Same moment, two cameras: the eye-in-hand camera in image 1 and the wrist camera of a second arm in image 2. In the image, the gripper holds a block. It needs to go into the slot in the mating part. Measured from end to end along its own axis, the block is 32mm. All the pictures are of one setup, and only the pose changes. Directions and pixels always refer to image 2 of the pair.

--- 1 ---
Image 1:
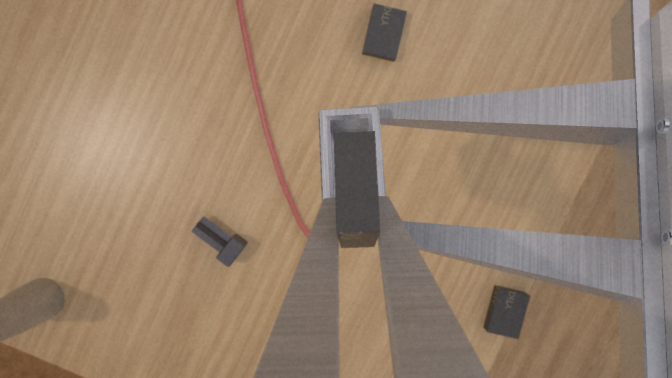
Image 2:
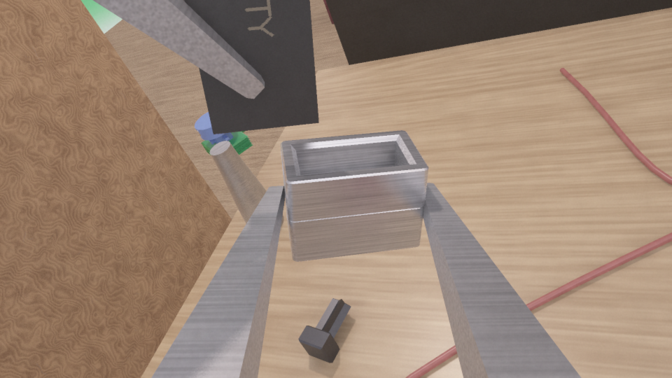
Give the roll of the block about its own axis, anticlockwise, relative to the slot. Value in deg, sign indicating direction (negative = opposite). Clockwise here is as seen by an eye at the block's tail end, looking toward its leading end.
-1
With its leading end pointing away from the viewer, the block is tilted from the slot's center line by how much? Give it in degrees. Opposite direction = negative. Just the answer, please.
0
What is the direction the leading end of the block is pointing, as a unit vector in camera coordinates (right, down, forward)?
[0.05, 0.83, 0.56]

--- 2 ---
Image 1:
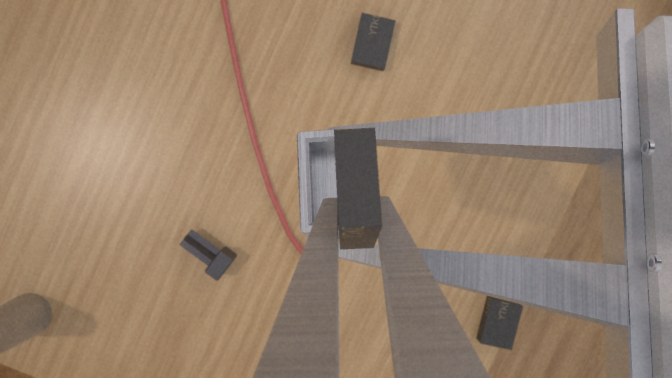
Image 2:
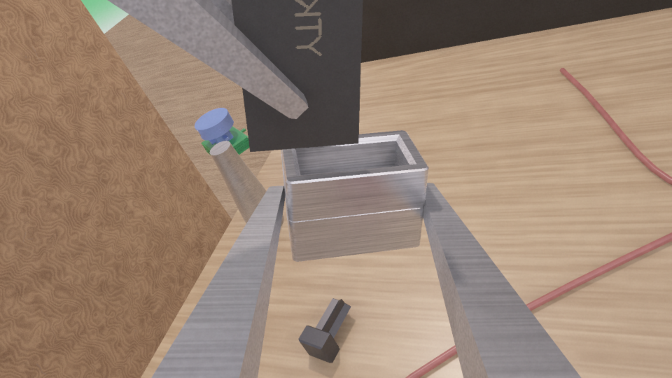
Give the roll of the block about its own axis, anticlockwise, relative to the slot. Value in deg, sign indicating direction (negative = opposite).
-1
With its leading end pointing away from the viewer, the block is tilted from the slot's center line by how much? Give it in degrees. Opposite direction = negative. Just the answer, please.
1
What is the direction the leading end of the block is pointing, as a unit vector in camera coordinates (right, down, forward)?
[0.00, 0.82, 0.57]

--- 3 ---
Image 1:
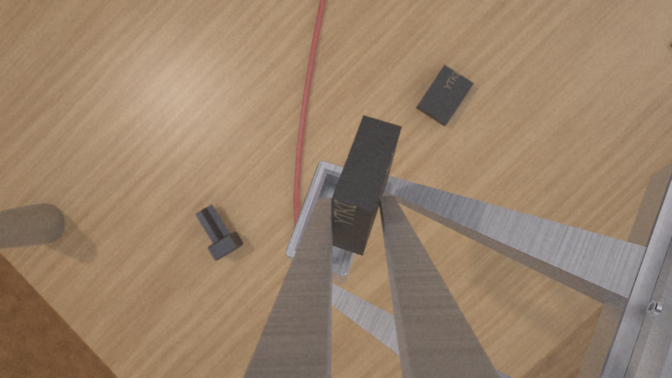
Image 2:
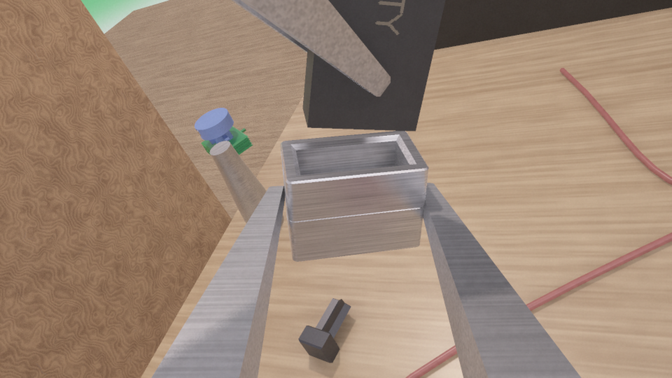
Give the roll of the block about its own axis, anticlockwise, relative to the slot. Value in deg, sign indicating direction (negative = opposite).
0
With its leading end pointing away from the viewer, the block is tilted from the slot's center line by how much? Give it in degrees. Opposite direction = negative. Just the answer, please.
-2
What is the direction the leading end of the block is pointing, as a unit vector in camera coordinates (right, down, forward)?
[-0.11, 0.83, 0.54]

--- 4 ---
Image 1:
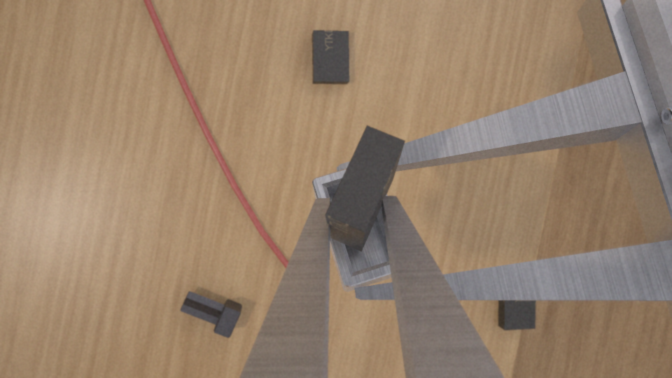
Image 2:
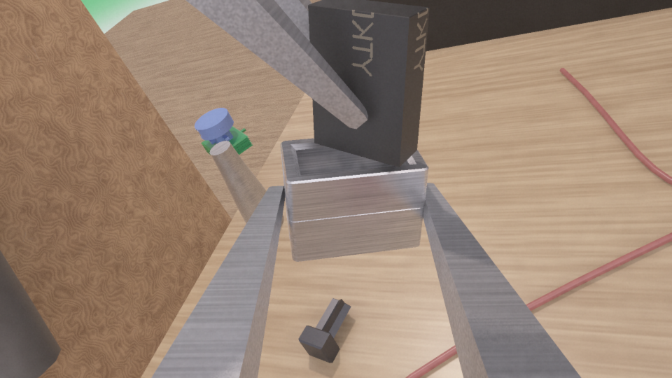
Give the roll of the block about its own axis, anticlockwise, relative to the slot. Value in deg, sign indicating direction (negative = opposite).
-42
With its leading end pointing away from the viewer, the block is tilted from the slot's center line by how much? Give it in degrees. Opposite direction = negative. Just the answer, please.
-1
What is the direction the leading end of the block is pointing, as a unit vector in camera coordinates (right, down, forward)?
[0.02, 0.84, 0.55]
